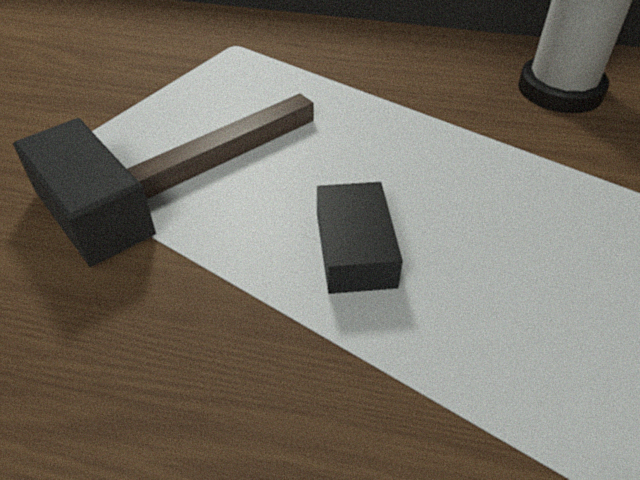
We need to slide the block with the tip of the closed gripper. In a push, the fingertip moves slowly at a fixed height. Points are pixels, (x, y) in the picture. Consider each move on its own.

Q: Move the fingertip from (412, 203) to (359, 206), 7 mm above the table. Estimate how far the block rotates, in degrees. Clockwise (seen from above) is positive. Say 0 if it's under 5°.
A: -22

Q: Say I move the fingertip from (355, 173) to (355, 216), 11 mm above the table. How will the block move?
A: It slides along with almost no turn.

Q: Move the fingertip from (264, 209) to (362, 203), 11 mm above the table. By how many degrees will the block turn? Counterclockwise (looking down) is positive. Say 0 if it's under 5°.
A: -40
